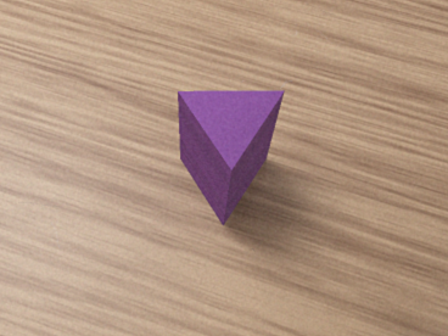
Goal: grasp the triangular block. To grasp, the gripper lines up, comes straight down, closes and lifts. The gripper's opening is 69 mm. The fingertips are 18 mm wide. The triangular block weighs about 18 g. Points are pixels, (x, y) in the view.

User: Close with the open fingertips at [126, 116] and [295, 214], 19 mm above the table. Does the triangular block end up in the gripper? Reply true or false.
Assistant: true
